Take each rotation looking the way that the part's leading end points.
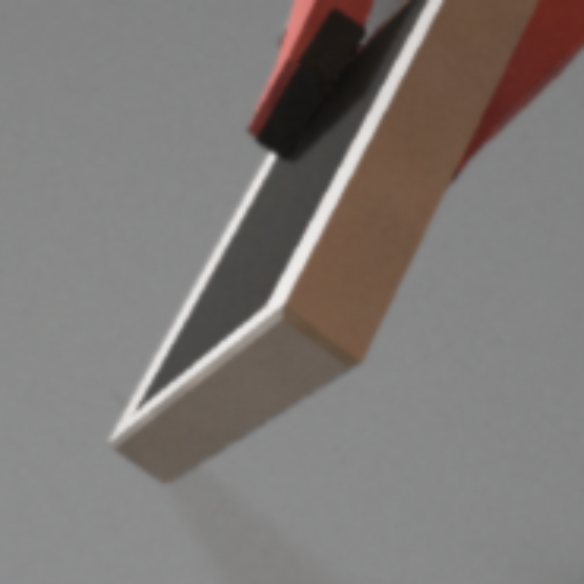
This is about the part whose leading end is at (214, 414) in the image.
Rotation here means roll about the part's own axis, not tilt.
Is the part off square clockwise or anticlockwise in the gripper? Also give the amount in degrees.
9 degrees anticlockwise
